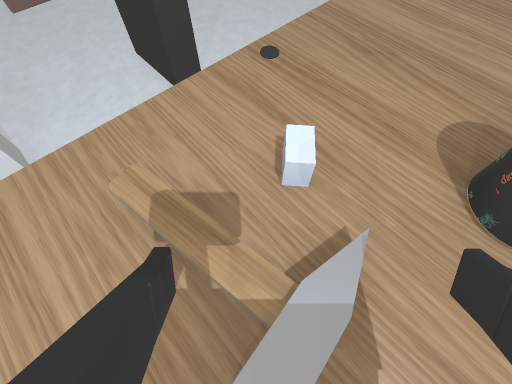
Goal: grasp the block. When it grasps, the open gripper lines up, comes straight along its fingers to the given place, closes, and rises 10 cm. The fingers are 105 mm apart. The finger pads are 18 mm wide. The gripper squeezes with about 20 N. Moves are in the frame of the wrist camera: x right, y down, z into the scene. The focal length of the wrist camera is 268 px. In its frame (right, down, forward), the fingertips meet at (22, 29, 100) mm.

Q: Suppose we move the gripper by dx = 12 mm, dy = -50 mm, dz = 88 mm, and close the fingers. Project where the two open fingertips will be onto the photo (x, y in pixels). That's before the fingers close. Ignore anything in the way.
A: (228, 162) and (378, 163)

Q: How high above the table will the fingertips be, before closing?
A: 36 mm

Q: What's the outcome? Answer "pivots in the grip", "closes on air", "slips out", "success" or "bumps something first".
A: closes on air
